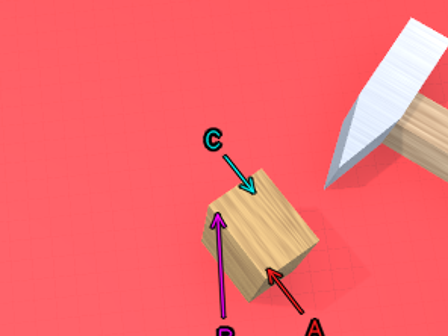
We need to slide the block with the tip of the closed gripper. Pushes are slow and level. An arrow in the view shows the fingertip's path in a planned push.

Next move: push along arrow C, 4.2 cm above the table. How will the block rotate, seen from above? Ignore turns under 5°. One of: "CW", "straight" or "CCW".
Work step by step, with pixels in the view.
The push goes from (225, 156) to (253, 191).
In the view, it goes mostly down.
The center of mass is at (254, 240). Projected to the push's height, it's at (259, 230).
The push's line passes right of the center of mass.
Pushing down, right of the center of mass, turns it clockwise.
Answer: CW
